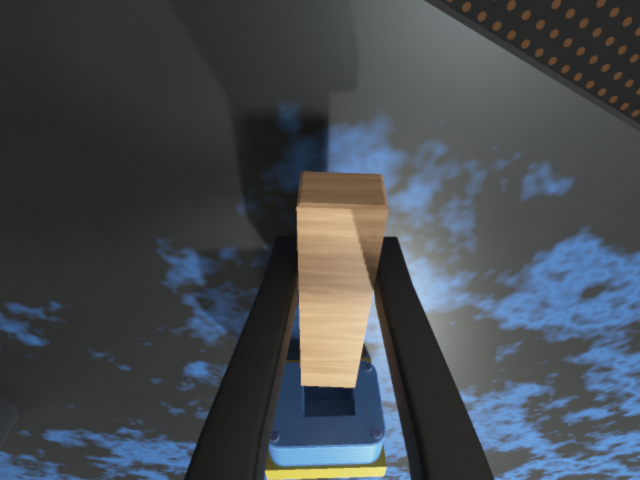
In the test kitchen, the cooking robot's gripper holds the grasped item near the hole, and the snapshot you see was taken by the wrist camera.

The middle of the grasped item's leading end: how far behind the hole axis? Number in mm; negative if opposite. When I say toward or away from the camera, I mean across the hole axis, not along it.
-2.4
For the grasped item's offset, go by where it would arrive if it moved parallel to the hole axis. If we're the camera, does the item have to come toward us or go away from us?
away from us
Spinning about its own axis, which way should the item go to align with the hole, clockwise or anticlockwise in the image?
It should go anticlockwise.
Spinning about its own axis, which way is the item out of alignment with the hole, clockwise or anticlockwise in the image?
It's out clockwise.
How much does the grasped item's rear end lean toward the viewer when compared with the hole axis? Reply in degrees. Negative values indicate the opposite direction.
+1
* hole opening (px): [328, 397]
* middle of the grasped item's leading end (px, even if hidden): [328, 370]
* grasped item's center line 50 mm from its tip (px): [332, 309]
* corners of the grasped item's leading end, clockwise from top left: [305, 354], [351, 356], [352, 386], [303, 384]
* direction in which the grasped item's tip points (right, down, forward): [-0.02, 0.73, 0.69]
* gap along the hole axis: 33.9 mm
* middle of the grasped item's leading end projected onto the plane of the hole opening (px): [327, 401]
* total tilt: 2°
